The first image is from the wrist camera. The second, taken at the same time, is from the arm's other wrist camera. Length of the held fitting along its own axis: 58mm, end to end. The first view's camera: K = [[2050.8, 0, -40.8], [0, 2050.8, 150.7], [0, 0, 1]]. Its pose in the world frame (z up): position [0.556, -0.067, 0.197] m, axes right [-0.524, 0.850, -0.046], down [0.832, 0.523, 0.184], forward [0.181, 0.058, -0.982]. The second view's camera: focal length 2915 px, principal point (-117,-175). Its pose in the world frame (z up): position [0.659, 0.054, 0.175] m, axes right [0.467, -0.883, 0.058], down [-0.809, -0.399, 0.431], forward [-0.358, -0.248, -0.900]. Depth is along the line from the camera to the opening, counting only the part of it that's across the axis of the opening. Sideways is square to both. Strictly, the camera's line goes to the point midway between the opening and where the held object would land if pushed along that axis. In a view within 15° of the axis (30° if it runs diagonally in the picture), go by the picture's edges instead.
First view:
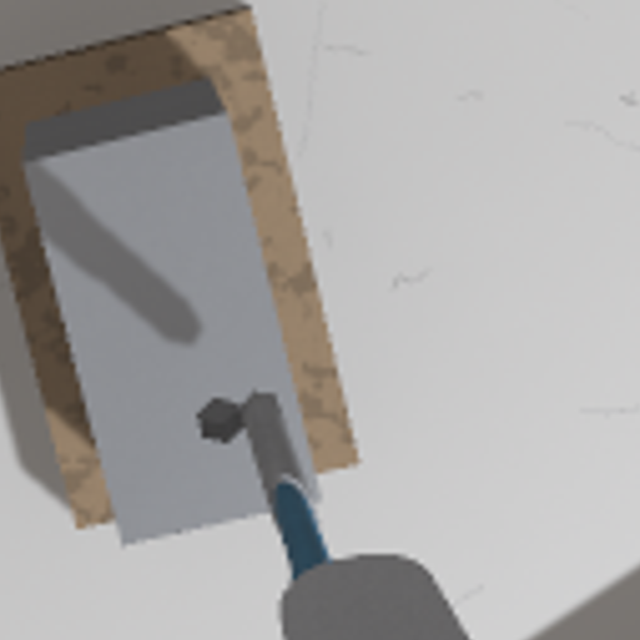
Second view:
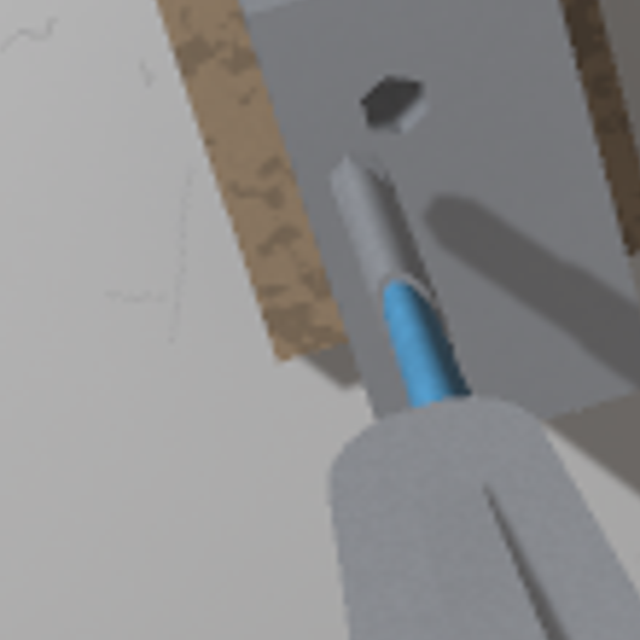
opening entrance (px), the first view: (220,420)
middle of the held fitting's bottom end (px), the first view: (260,409)
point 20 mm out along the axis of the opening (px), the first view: (241,500)
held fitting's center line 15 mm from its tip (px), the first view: (287,491)
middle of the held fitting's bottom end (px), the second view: (360,178)
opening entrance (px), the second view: (395,105)
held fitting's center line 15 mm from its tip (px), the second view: (402,294)
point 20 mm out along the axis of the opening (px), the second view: (474,295)
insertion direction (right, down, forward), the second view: [-0.06, -0.43, 0.90]
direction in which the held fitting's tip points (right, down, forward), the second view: [0.00, -0.31, 0.95]
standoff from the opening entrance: 4.0 mm
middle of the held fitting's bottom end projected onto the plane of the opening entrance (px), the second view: (346,142)
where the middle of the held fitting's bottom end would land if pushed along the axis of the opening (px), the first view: (255,395)
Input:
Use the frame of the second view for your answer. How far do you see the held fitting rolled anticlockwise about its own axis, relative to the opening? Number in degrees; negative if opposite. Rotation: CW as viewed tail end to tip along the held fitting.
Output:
7
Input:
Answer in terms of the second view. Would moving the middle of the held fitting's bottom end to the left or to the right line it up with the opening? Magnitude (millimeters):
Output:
3.6 mm right
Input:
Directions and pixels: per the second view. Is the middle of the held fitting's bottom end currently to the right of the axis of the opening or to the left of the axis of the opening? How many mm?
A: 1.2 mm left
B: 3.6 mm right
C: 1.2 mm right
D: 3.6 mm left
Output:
D
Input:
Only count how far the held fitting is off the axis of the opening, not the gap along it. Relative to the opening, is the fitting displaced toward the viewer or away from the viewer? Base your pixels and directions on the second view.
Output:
Away from the viewer
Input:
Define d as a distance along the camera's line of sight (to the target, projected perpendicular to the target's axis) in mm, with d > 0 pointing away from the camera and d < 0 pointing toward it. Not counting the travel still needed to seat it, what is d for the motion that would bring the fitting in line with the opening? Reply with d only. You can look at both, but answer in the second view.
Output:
-1.3
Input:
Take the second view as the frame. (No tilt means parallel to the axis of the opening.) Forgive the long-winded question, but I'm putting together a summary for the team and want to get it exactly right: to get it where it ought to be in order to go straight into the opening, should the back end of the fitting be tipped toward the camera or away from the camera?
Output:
Away
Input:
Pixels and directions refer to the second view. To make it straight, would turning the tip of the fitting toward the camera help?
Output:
Yes
